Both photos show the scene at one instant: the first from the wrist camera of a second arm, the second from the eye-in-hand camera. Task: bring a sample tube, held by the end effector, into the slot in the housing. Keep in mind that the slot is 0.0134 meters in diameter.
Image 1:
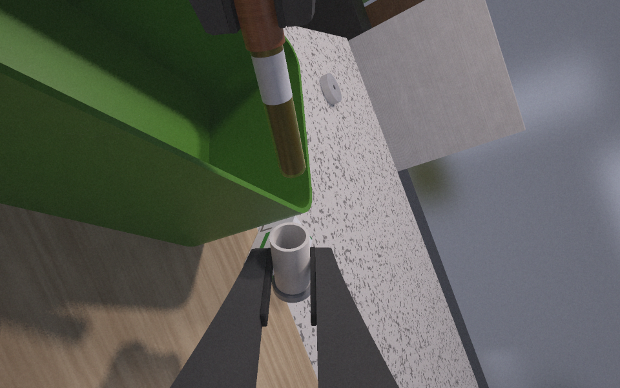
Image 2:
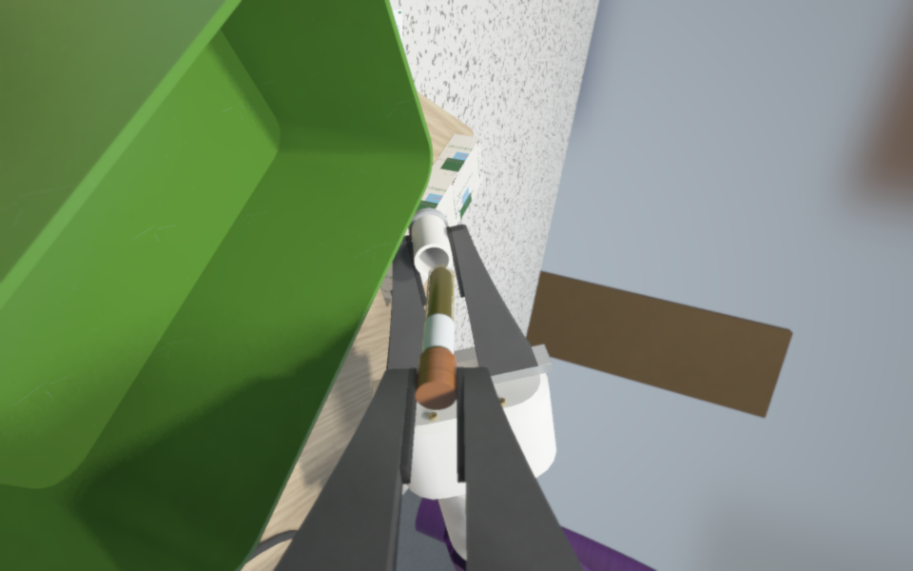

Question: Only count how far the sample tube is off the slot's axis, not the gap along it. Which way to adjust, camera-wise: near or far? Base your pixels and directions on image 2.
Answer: Far.
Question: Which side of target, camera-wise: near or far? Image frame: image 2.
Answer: Near.
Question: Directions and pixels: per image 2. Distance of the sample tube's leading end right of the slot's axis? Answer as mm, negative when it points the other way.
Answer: 2.1
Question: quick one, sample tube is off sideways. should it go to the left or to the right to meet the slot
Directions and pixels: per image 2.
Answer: to the left
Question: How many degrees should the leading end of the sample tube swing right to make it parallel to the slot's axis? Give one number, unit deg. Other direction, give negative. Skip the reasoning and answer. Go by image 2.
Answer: -7
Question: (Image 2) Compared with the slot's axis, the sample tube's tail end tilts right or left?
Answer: Left
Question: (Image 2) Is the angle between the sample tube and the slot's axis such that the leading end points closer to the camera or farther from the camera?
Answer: Closer
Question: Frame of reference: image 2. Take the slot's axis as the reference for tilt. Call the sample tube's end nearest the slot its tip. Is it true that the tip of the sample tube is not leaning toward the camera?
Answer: No
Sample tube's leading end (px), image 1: (293, 170)
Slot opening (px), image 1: (289, 236)
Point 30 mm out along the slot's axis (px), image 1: (284, 176)
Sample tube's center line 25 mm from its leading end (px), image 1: (280, 110)
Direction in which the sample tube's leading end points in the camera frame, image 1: [0.14, 0.74, 0.65]
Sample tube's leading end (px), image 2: (441, 274)
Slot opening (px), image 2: (433, 260)
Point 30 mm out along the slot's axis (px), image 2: (439, 301)
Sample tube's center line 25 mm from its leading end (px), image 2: (439, 316)
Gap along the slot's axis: 25.9 mm
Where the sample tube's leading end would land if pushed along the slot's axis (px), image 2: (435, 241)
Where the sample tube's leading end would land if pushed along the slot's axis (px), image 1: (296, 220)
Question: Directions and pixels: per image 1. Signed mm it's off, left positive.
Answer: -3.3 mm
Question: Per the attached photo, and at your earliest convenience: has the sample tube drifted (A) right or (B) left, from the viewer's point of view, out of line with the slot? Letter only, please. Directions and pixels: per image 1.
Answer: A
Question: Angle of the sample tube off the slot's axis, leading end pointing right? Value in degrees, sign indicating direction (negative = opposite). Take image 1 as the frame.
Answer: 7
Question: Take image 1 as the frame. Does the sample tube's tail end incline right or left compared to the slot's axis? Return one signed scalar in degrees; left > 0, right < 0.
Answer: 7
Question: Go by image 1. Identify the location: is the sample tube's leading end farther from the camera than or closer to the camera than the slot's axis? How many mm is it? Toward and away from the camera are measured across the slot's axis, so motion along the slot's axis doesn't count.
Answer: 8.8 mm farther
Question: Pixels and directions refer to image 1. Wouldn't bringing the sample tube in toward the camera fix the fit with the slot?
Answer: Yes
